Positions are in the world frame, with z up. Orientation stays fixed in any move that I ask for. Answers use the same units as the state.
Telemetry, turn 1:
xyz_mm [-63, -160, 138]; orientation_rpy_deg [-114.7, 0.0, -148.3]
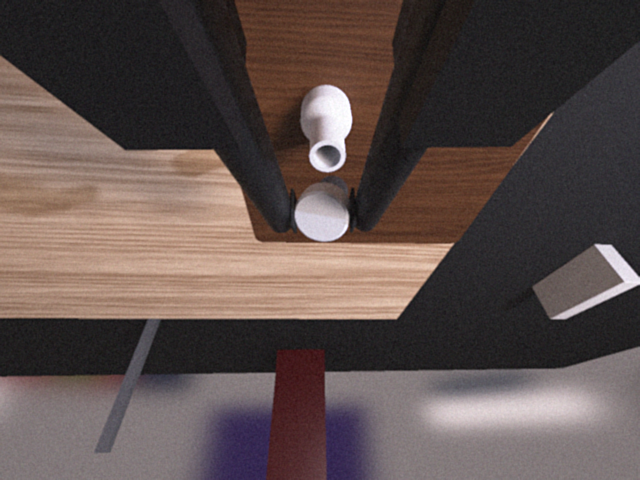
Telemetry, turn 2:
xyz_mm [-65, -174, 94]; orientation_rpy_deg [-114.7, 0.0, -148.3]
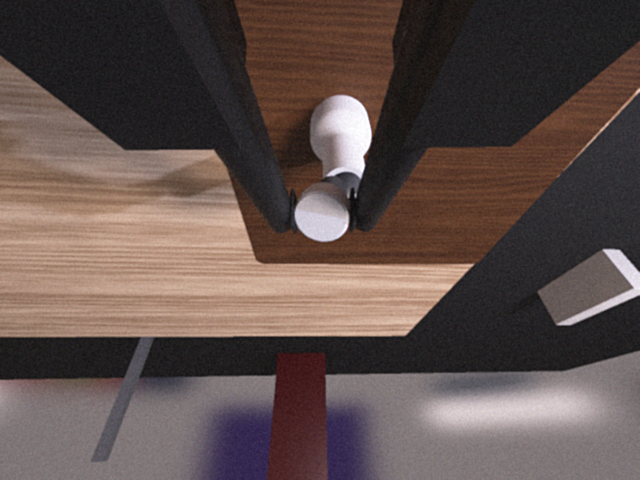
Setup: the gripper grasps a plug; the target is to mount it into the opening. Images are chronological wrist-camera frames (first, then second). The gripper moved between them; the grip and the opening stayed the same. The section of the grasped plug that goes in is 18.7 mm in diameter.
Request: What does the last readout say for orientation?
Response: [-114.7, 0.0, -148.3]

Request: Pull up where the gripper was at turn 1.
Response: [-63, -160, 138]

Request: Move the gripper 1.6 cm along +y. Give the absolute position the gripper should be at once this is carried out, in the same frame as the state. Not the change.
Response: [-65, -158, 94]

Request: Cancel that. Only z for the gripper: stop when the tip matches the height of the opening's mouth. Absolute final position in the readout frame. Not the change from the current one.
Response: [-65, -174, 89]
